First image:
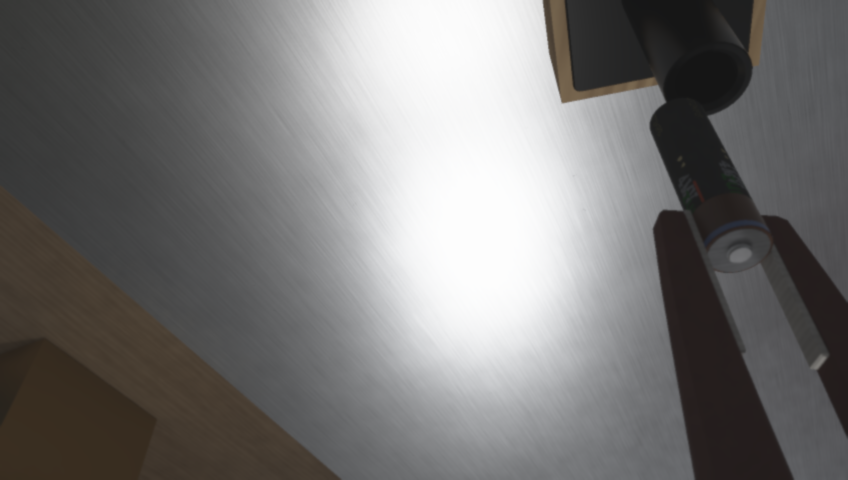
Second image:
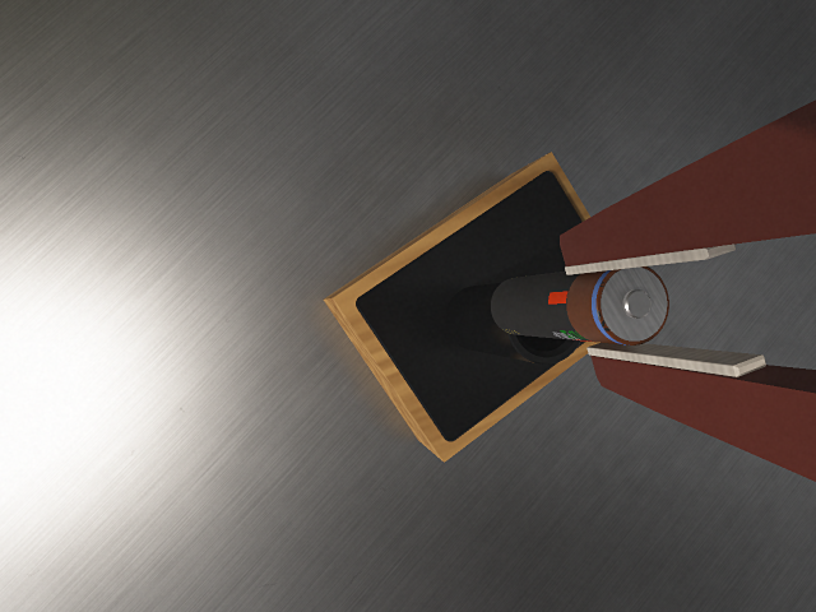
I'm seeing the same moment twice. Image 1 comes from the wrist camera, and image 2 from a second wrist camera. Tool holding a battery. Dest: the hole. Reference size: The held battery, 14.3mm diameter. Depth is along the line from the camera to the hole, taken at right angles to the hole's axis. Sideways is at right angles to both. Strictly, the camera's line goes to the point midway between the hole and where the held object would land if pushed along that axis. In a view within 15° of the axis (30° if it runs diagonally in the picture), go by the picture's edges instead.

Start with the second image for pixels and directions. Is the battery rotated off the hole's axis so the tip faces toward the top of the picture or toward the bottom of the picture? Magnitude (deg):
down, 0.2 degrees
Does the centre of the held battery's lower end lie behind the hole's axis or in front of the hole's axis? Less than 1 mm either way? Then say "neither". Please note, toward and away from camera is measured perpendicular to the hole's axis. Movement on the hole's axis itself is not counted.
in front
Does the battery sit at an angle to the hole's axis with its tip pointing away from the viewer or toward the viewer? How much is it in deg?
toward, 0.7 degrees
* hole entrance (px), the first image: [707, 81]
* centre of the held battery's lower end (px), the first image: [676, 120]
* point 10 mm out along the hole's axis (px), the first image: [719, 102]
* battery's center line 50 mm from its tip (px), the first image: [738, 251]
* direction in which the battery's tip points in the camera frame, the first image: [0.00, -0.69, 0.73]
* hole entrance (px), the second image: [547, 321]
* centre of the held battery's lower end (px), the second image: [516, 306]
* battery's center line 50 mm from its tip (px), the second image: [634, 304]
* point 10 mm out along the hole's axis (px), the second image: [564, 321]
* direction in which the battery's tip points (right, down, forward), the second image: [-0.24, 0.01, 0.97]
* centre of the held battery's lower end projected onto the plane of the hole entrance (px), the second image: [509, 306]
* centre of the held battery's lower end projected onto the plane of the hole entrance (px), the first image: [671, 109]
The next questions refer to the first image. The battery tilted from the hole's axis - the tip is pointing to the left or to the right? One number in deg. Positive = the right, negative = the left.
-0.5
